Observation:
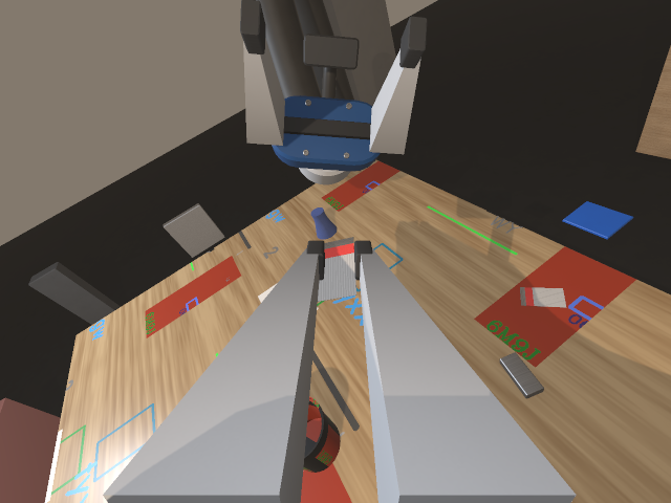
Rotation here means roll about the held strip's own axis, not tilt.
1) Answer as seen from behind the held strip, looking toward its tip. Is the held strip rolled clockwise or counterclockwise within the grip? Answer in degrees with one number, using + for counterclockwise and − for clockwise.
+19

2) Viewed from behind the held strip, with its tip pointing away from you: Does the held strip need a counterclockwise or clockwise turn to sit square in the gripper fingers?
clockwise

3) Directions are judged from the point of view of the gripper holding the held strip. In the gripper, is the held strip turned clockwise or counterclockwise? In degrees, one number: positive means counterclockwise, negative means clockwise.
+19

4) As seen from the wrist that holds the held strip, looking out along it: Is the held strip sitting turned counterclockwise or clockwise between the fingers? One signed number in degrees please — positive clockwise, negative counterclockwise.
-19
